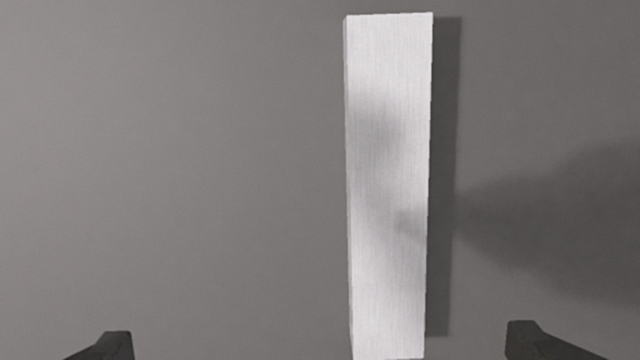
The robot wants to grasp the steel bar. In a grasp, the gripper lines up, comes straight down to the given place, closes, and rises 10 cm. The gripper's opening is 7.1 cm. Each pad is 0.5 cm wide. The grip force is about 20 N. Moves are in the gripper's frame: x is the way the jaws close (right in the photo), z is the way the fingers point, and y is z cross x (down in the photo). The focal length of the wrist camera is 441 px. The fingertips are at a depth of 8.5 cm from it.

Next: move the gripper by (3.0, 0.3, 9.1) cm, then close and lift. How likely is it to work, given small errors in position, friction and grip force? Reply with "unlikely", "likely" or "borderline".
borderline

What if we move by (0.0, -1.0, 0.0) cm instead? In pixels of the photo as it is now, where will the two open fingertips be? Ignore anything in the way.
(125, 300) and (507, 290)

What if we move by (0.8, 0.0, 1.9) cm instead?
(199, 296) and (504, 288)

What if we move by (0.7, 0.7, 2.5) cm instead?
(207, 307) and (490, 300)

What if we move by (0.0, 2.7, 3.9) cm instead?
(199, 344) and (440, 338)

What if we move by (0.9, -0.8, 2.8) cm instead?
(212, 248) and (496, 240)

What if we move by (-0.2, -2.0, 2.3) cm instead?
(153, 210) and (461, 202)
